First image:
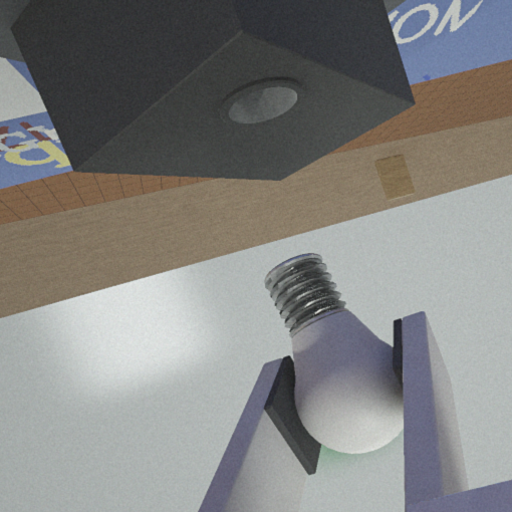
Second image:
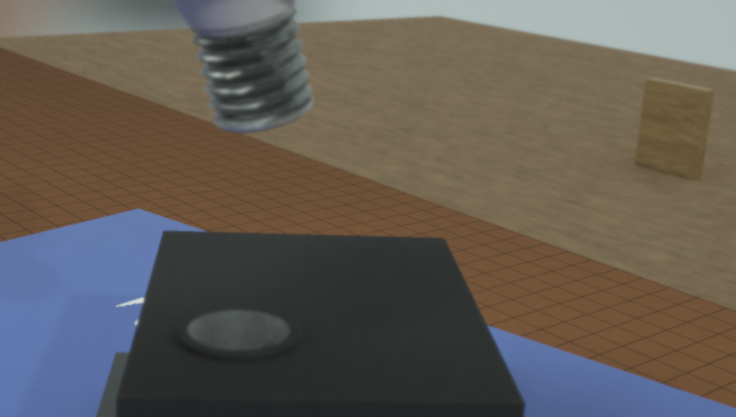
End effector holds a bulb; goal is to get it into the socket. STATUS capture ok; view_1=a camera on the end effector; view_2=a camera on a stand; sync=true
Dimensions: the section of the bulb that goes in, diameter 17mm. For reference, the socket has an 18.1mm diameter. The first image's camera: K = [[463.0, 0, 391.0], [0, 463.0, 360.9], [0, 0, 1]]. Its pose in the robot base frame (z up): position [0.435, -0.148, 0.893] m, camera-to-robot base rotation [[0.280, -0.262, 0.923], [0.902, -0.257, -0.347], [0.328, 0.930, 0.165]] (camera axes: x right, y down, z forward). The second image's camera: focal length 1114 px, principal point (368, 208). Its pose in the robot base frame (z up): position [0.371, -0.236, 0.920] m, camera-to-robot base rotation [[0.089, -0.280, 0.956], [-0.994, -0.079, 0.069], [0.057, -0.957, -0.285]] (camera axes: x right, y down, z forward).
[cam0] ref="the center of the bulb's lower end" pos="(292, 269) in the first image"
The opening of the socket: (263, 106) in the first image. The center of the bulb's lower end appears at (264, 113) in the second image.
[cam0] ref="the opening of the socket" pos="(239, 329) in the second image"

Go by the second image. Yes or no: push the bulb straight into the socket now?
No. Tilt the bulb's back end 14 deg right and 8 deg away from the camera, pivoting on its leading end. Shift the bulb 3.2 mm left and 8.3 mm away from the camera. Then guide it straight in.
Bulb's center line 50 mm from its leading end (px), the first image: (380, 443)
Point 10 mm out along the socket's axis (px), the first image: (278, 145)
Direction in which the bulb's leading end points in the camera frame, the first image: [-0.46, -0.89, 0.08]
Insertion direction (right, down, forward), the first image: [-0.33, -0.93, -0.16]
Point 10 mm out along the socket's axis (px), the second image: (240, 276)
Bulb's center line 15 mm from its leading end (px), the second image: (243, 23)
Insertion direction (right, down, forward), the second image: [-0.06, 0.96, 0.29]
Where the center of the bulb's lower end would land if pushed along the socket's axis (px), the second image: (257, 348)
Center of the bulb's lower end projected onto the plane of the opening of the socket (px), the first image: (231, 107)
